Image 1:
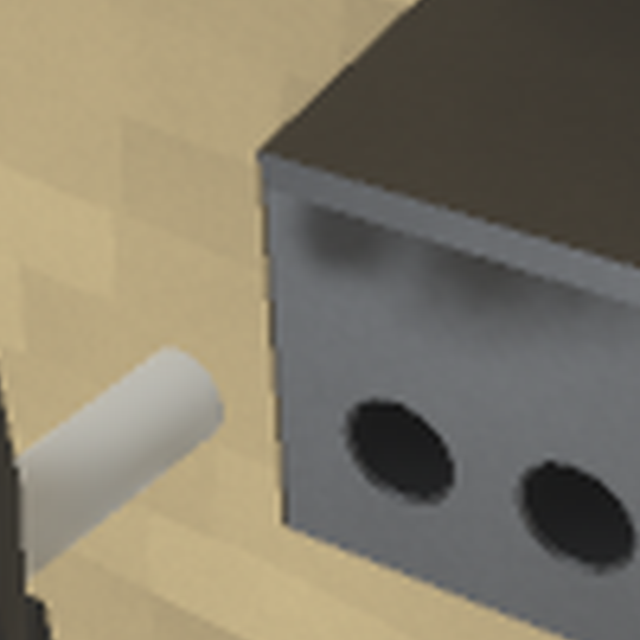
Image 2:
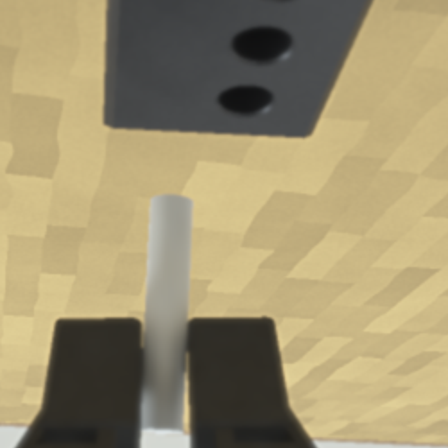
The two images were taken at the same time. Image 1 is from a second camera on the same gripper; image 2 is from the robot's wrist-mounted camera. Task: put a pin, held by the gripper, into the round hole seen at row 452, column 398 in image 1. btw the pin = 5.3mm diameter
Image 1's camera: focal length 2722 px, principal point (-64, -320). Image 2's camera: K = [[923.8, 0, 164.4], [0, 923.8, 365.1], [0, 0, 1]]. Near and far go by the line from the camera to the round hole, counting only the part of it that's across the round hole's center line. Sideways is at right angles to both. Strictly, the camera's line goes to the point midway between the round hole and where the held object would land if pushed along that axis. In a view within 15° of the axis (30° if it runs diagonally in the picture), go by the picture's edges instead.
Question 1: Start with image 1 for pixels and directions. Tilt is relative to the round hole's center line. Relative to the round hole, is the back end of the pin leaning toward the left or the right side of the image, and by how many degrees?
Toward the left side, 7 degrees
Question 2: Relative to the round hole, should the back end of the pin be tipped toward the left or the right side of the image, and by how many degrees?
Toward the right side, 7 degrees
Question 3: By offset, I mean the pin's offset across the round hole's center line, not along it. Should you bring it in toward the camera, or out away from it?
Out away from it
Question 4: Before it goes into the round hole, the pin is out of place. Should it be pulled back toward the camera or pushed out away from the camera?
Pushed out
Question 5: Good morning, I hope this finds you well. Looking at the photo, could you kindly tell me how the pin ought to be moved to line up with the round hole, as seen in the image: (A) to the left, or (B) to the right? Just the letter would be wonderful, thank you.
B
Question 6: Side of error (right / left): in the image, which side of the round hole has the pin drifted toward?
Left
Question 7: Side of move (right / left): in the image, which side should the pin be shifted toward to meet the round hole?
Right
